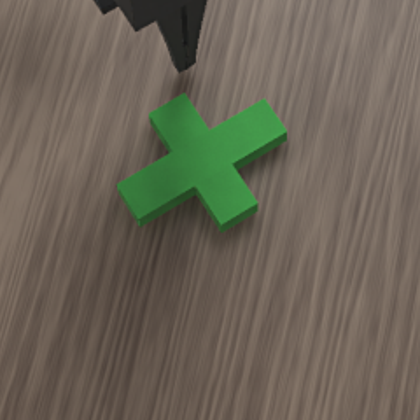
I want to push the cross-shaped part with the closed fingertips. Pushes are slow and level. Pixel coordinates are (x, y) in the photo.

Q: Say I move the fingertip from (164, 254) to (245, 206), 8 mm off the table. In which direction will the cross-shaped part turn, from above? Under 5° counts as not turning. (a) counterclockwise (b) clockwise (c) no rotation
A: a
